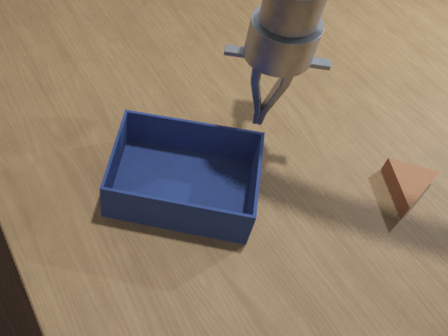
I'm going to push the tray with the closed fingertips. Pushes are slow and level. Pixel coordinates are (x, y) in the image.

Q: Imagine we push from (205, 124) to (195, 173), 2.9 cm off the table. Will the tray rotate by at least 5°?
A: Yes.
